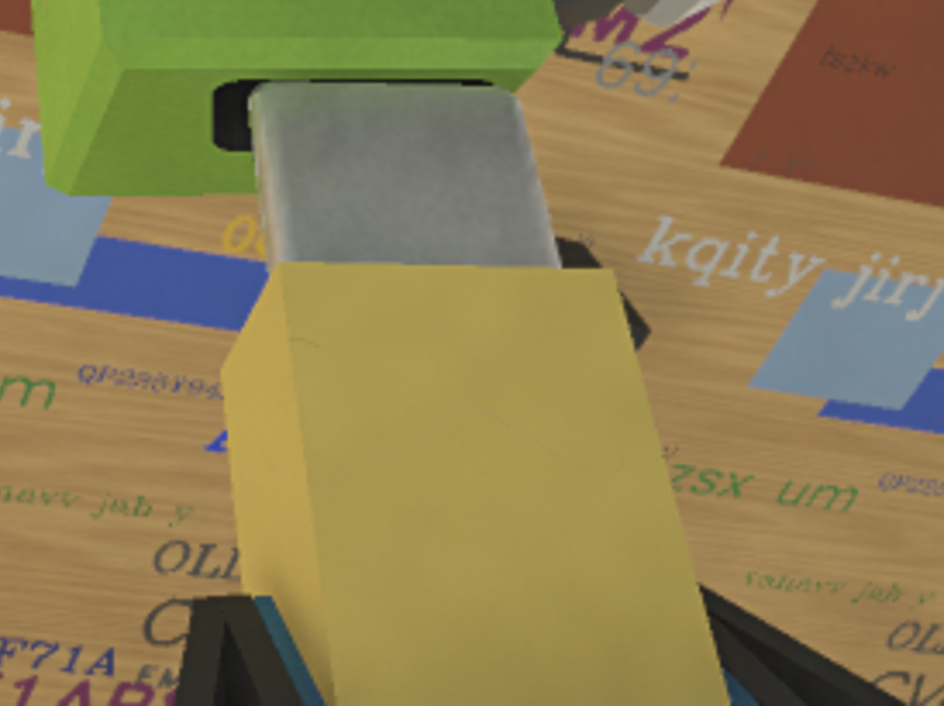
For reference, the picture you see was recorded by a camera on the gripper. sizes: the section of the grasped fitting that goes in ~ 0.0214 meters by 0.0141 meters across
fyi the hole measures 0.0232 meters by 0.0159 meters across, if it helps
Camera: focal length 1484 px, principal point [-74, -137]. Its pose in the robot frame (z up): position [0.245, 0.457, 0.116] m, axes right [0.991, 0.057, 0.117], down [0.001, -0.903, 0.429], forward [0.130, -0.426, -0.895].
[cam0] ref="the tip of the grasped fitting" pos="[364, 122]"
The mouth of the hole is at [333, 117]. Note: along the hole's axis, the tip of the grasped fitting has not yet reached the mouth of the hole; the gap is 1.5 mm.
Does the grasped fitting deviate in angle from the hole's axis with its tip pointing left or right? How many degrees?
1° right
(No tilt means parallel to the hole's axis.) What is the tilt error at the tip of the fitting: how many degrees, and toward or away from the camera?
5° away from the camera
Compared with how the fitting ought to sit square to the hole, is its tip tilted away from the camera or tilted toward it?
Away from the camera
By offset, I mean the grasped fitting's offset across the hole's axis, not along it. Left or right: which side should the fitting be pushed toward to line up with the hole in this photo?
left
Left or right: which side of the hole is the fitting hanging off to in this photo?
right
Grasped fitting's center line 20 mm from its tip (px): [408, 367]
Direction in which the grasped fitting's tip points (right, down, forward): [0.02, -0.80, 0.60]
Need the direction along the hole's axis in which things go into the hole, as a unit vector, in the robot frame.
[0.04, 0.54, -0.84]
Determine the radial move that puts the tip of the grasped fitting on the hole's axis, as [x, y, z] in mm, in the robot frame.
[-1.6, -2.1, -1.4]
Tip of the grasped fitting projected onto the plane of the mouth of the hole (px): [361, 105]
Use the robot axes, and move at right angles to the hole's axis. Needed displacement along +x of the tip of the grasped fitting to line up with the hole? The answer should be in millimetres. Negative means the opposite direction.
-1.6
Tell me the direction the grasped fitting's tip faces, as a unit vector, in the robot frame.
[0.09, 0.47, -0.88]
